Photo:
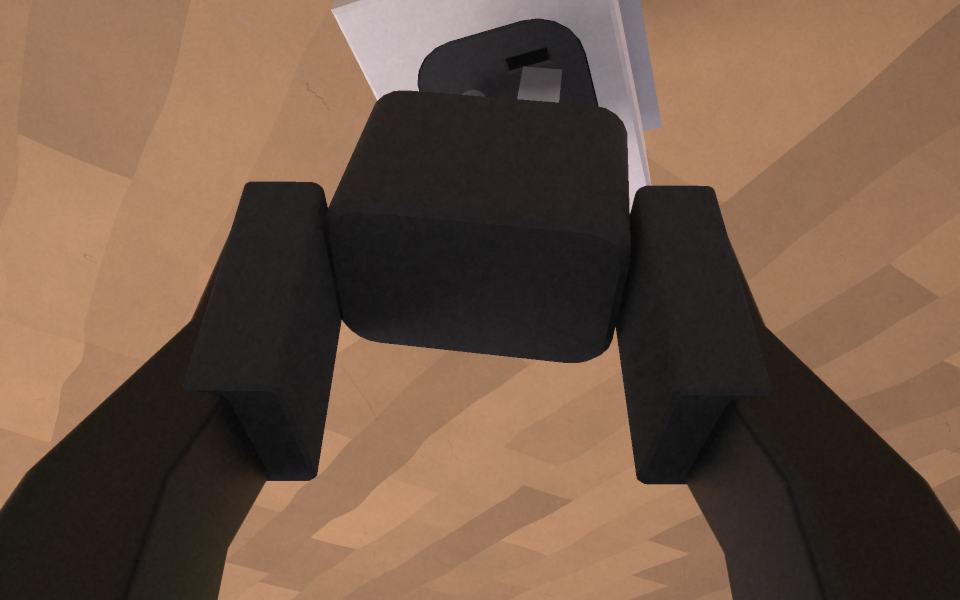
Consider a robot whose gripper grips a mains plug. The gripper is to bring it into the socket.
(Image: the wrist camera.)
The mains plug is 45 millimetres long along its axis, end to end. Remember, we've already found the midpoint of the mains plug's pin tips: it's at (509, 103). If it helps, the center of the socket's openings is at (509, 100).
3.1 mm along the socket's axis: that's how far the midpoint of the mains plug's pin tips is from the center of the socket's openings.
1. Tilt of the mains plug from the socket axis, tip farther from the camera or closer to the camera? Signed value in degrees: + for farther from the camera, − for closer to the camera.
4

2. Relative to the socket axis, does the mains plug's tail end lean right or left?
left

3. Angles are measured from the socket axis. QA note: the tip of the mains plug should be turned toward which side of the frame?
Left

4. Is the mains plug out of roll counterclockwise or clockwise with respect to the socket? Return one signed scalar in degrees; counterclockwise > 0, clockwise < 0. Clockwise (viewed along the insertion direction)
-19

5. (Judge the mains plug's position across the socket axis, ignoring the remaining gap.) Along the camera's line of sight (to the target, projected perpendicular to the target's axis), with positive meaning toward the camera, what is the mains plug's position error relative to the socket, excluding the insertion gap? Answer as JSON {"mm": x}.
{"mm": 1.4}

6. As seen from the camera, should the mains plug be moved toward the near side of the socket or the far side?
far

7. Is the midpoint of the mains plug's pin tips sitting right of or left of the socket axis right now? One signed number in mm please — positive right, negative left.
0.0

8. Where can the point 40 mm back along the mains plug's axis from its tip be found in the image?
(478, 264)

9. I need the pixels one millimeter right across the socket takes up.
5.8

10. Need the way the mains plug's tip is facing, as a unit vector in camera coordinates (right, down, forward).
[0.13, -0.71, 0.69]

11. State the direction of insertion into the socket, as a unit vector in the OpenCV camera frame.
[0.06, -0.76, 0.65]

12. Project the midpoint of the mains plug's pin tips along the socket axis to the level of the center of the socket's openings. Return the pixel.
(509, 93)
